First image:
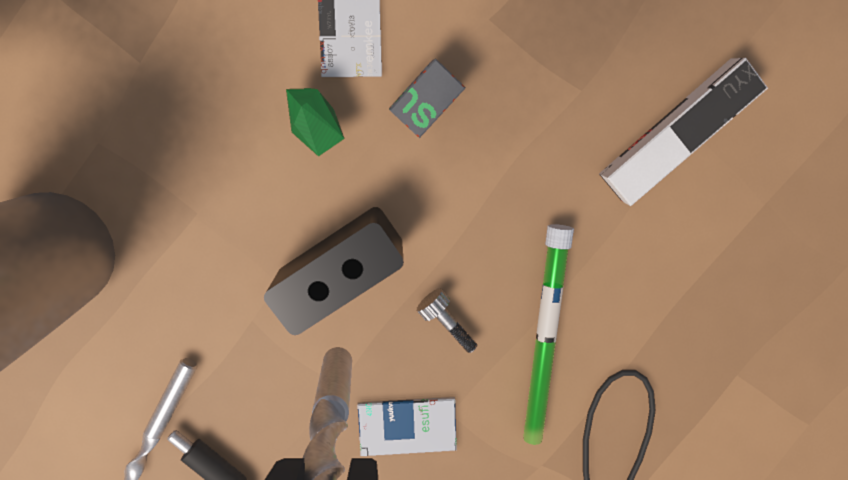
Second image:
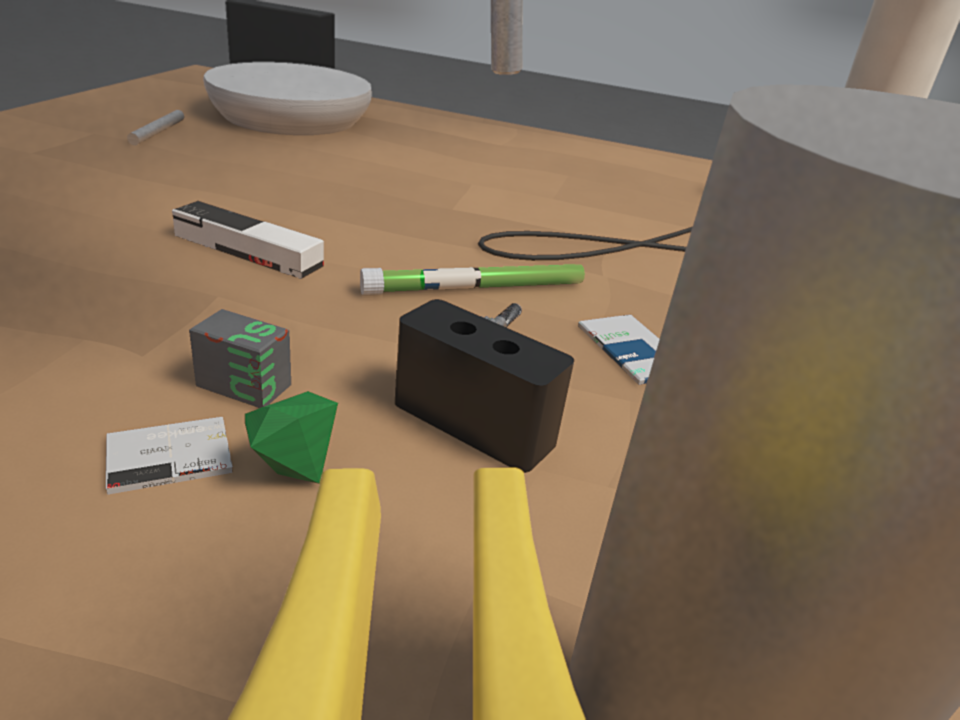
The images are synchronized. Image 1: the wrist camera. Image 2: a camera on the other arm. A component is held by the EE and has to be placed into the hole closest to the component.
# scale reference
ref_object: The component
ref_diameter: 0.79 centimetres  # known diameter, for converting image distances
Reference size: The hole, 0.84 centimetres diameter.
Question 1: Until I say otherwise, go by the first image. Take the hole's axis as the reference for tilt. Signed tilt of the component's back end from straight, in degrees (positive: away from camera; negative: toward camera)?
-7°

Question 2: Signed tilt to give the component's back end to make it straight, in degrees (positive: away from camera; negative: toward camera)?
+7°

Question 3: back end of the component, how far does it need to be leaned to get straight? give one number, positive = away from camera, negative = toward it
+7°

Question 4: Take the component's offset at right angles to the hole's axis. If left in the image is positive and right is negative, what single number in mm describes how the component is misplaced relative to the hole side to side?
-1 mm

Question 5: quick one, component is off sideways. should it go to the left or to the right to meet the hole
to the left

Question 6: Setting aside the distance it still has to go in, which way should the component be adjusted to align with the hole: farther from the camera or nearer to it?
Nearer
